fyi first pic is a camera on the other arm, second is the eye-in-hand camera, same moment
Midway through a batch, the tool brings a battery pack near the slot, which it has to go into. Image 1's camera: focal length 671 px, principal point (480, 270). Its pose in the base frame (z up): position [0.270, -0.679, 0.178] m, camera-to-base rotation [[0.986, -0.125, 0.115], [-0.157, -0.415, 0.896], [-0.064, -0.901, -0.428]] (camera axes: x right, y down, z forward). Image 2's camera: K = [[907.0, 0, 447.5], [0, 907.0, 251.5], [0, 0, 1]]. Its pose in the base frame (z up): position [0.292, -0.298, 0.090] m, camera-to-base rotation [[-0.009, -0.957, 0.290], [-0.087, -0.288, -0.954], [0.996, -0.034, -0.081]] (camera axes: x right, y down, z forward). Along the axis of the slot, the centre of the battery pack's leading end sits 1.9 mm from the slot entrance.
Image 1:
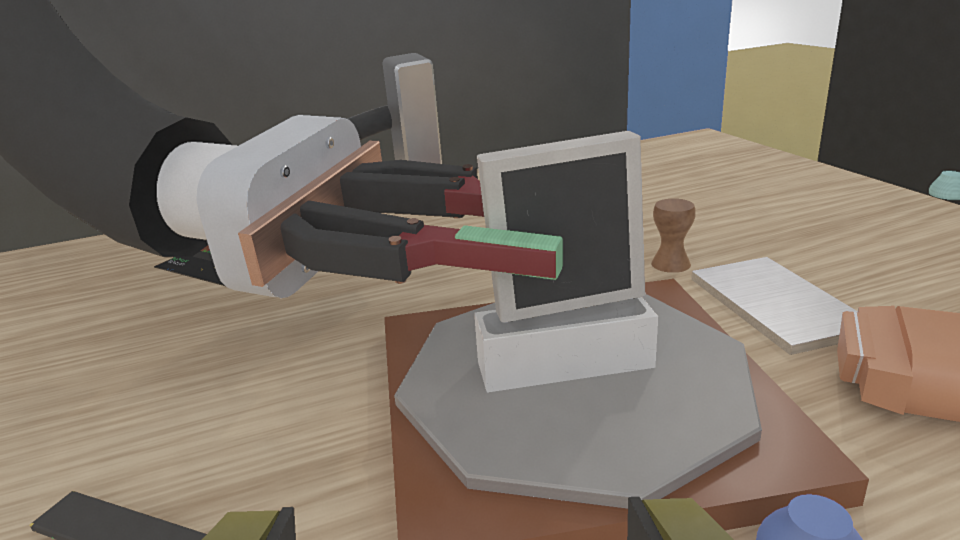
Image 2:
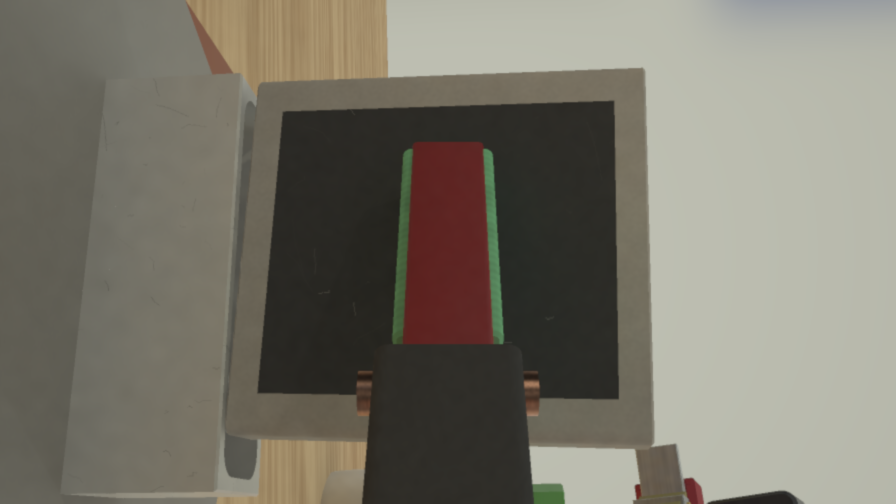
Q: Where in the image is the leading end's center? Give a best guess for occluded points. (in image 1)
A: (570, 303)

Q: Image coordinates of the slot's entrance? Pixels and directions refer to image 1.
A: (564, 313)

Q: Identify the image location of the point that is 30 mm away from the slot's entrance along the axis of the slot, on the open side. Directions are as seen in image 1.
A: (563, 245)

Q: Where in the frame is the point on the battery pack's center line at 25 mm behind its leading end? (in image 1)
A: (566, 246)

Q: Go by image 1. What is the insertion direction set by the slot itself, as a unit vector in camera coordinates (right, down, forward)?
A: [0.06, 0.90, 0.43]

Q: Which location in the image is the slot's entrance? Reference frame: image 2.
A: (250, 285)

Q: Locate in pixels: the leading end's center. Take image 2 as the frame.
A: (255, 256)

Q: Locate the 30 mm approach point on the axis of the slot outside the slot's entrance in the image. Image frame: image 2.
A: (421, 280)

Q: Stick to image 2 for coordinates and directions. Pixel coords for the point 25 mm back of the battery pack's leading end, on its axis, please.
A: (398, 255)

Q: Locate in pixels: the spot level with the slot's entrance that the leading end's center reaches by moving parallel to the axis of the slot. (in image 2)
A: (244, 257)

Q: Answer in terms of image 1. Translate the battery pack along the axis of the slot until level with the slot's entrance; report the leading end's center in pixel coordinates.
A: (570, 307)

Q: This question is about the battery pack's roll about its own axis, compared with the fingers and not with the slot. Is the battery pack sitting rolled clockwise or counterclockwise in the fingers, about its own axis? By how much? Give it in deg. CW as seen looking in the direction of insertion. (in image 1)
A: 32° counterclockwise

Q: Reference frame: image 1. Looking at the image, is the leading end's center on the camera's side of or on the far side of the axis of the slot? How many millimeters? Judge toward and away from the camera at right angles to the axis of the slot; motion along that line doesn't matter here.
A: 5 mm to the far side

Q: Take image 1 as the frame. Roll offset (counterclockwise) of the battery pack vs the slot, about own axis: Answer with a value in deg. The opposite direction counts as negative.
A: 1

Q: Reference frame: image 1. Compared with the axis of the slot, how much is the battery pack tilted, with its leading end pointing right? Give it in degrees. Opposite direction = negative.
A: 4

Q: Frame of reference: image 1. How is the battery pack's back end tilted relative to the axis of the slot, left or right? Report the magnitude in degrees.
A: 4° left

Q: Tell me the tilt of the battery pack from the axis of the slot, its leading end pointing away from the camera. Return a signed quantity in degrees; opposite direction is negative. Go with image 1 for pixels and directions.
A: -3

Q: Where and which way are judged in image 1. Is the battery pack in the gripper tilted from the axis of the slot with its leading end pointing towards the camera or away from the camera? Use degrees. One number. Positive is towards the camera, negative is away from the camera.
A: 3

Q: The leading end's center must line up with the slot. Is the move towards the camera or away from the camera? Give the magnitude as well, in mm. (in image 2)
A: 3 mm away

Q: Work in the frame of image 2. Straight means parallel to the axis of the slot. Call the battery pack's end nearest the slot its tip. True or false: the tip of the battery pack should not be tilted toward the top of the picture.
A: True

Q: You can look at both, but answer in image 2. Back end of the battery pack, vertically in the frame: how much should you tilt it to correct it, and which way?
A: 2°, up

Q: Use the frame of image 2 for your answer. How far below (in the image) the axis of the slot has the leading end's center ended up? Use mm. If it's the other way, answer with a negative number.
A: -5
